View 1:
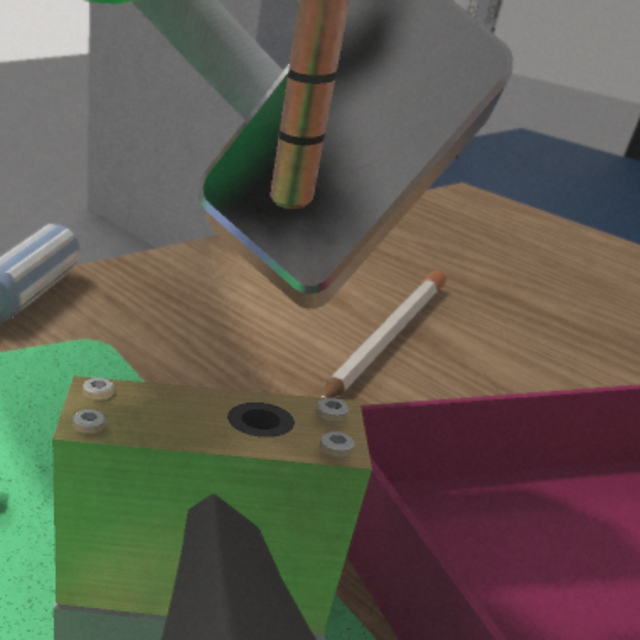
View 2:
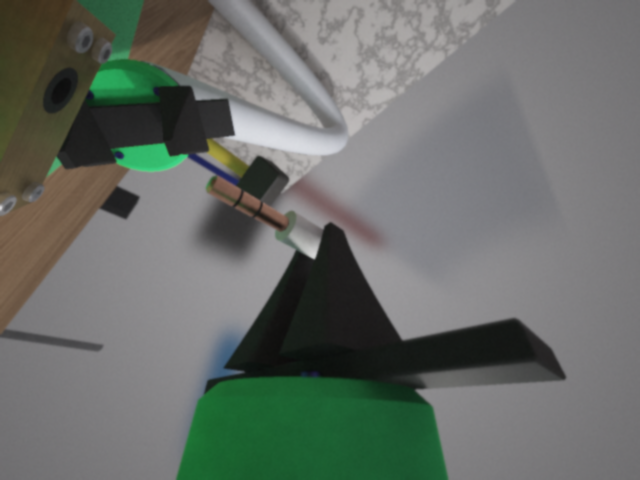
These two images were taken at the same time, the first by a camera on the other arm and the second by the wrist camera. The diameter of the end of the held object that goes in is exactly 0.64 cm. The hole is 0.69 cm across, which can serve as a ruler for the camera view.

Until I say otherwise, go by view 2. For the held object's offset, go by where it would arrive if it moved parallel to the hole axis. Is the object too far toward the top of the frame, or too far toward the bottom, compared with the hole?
Too far toward the bottom

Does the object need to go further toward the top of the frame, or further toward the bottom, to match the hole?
Further toward the top

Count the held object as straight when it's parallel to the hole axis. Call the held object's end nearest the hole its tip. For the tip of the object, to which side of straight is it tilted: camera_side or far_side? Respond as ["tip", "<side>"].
["tip", "camera_side"]

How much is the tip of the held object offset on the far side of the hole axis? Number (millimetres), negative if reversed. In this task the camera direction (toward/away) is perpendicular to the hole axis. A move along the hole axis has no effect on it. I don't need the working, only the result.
-1

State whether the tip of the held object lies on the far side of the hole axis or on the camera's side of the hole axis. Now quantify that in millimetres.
Camera's side, 1 mm

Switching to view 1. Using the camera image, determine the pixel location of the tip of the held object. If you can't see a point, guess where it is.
(290, 203)

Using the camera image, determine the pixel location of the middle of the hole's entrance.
(260, 419)

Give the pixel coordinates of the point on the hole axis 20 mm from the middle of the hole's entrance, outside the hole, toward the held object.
(280, 310)

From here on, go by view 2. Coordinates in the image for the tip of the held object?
(209, 182)

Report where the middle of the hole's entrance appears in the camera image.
(61, 91)

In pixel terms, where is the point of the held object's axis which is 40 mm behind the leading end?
(304, 236)

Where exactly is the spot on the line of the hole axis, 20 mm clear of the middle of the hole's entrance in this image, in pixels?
(155, 146)

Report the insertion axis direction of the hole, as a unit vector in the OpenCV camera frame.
[-0.73, -0.43, -0.53]

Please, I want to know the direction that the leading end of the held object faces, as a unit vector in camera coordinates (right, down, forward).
[-0.69, -0.40, -0.59]

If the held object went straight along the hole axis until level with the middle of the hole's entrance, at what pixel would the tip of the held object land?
(55, 94)

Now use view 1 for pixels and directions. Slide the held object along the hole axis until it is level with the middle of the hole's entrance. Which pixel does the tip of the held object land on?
(254, 414)
